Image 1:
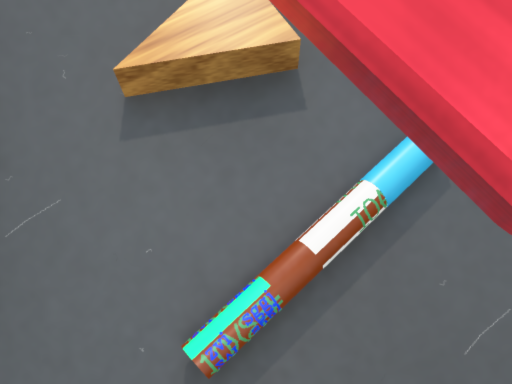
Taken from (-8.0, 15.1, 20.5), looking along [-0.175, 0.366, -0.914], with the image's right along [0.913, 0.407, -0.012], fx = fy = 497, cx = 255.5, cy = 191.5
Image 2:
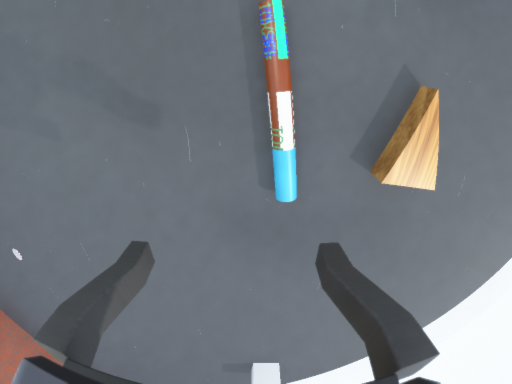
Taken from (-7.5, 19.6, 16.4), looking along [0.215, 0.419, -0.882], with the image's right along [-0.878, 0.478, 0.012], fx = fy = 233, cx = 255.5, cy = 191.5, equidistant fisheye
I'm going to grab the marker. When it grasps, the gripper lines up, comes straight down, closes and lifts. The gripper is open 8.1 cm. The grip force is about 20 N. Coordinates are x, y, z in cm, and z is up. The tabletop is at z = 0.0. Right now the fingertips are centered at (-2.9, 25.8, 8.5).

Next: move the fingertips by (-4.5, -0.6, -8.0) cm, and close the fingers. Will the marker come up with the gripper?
Yes
